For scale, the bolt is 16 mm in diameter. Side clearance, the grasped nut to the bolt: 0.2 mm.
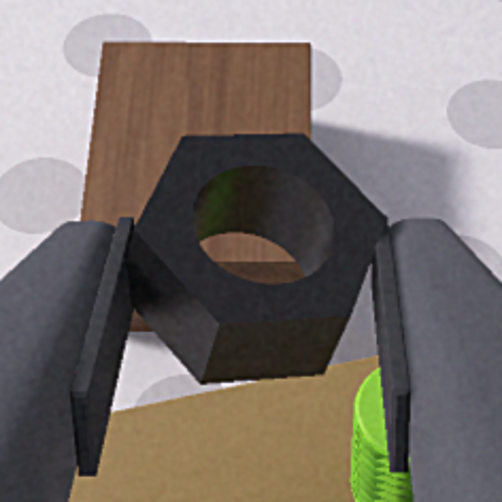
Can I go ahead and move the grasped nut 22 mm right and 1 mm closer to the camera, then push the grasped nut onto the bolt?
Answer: No. Swing the grasped nut's rear end 13° left, pivoting on its lower end. Then make that move, and slide it straight on.
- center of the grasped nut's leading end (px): x=242, y=288
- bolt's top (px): x=411, y=406
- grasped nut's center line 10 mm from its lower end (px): x=258, y=241
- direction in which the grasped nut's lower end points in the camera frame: [-0.23, 0.56, 0.79]
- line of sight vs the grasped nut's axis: 35°
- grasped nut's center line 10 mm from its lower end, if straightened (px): x=239, y=239
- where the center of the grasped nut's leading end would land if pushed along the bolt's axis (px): x=250, y=396
